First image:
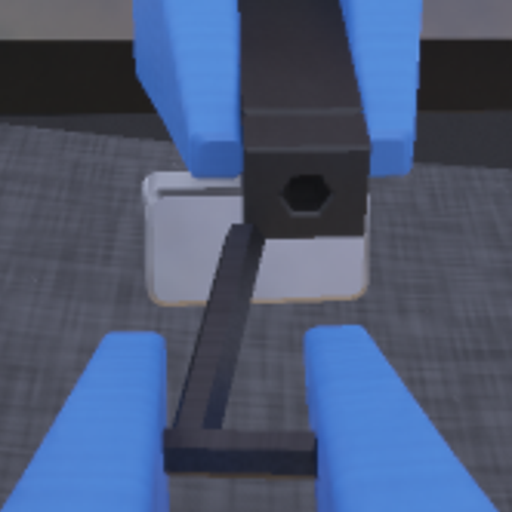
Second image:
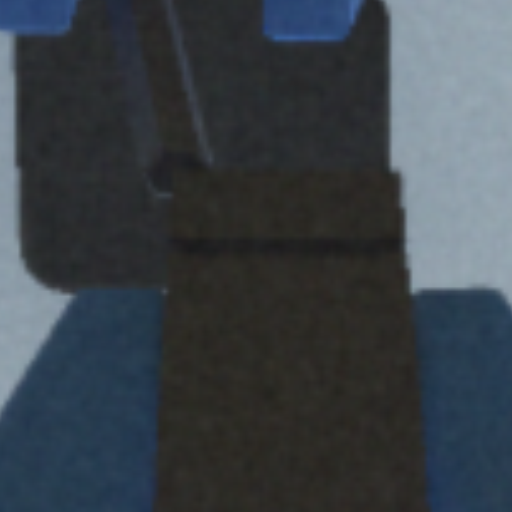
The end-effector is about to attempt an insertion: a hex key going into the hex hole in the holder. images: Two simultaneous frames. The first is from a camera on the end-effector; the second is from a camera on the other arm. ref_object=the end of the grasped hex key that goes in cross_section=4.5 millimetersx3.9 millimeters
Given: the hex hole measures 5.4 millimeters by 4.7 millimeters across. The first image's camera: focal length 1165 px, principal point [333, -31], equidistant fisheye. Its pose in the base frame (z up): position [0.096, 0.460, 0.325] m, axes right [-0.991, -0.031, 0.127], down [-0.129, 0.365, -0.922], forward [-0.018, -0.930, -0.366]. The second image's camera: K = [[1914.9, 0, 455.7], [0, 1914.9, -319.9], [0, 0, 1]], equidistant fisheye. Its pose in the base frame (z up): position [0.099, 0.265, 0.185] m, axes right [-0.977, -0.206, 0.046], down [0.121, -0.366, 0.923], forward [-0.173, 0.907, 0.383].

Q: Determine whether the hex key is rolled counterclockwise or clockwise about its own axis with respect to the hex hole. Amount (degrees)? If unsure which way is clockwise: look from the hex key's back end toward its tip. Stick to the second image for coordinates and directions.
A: 9° counterclockwise

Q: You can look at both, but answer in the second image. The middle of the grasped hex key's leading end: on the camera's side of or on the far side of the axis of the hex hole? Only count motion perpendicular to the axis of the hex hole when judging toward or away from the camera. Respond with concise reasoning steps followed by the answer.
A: Tip at [178, 174], hex hole at [287, 243]
Gap along the axis ≈ 0.5 mm
Pushed straight in, it lands at [177, 180]
Its miss has a component of 59.2 px towards the camera
Scale that way ≈ 12.46 px/mm
Offset = 59.2 / 12.46 = 4.8 mm
Answer: camera's side

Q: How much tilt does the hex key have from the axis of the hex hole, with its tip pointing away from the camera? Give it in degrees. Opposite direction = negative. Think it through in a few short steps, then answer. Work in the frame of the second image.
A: Tip at [178, 174]
10 mm back along its center line: [155, 75]
If it were straight, that would be at [185, 71]
The difference has a component of 3.0 px away from the camera
At about 12.52 px/mm, that's 3.0 / 12.52 = 0.2 mm
Its back end leans asin(0.2 / 10) = 1° that way, so its tip points towards the camera
Answer: -1

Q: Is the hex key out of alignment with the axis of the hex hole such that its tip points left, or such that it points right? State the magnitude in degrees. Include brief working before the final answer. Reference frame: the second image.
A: Tip at [178, 174]
10 mm back along its center line: [155, 75]
If it were straight, that would be at [185, 71]
The difference has a component of 29.6 px left
At about 15.87 px/mm, that's 29.6 / 15.87 = 1.9 mm
Its back end leans asin(1.9 / 10) = 11° that way, so its tip points right
Answer: 11° right

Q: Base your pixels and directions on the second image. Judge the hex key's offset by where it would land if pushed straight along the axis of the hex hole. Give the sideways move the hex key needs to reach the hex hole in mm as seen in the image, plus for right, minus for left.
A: +6.6 mm

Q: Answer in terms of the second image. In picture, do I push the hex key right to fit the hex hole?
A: Yes
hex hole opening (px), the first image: [306, 196]
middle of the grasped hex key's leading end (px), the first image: [245, 236]
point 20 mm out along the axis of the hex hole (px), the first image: [322, 324]
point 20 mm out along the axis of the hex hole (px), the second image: [286, 46]
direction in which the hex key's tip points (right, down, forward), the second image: [0.26, 0.41, -0.87]
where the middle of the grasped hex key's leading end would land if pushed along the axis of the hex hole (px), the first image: [245, 233]

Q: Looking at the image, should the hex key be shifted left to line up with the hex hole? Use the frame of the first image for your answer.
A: No

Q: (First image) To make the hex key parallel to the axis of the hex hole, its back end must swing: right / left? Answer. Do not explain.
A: right

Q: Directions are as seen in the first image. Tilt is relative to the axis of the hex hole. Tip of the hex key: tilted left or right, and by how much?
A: Right by 11°

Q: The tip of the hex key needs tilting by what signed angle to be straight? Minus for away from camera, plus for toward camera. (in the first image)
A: +2°

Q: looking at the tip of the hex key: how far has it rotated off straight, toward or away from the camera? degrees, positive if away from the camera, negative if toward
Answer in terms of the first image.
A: +2°
